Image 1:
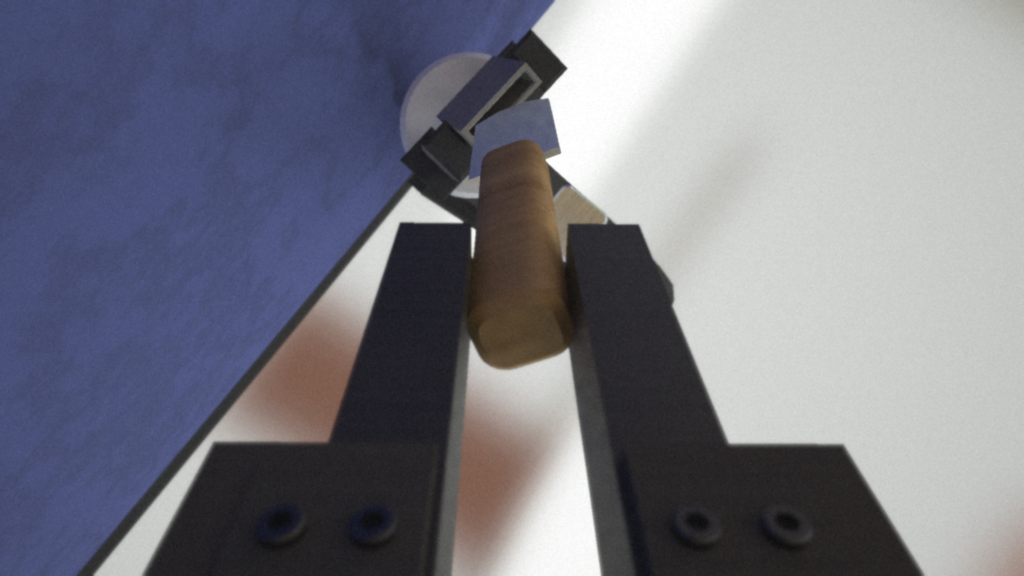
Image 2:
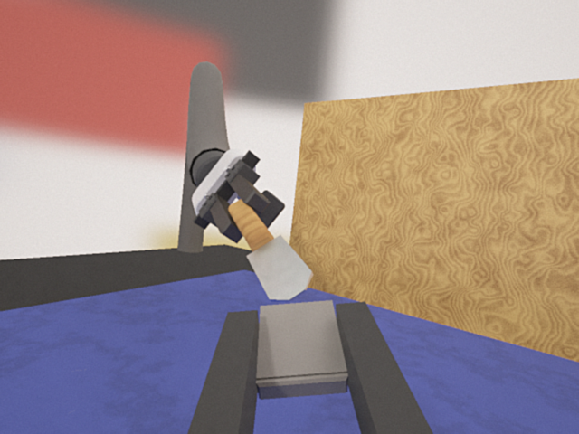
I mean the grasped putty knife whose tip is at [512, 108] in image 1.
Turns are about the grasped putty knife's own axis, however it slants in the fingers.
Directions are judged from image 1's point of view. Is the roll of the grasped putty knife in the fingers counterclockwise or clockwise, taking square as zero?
Counterclockwise
